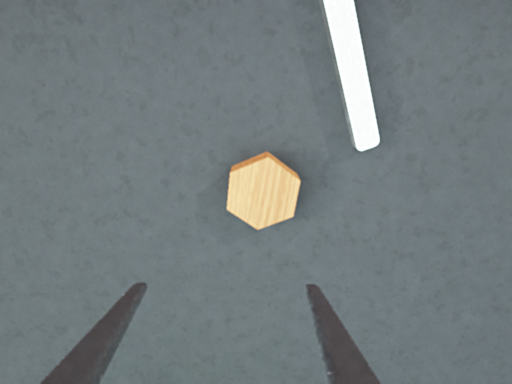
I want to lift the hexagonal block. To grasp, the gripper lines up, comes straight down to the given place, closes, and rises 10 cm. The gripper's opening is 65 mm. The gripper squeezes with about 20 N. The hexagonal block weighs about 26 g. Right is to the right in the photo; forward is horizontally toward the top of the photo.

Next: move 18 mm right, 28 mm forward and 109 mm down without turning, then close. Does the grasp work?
No.

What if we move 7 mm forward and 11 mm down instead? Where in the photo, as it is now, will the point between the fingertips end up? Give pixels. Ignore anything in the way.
(228, 256)

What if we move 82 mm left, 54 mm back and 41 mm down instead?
(107, 307)

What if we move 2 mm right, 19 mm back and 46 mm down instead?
(238, 256)

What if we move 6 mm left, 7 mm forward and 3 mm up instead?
(211, 278)

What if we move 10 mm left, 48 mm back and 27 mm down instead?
(216, 317)

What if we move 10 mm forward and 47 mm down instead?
(233, 213)

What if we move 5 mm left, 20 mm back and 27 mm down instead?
(223, 278)

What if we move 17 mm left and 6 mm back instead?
(187, 298)
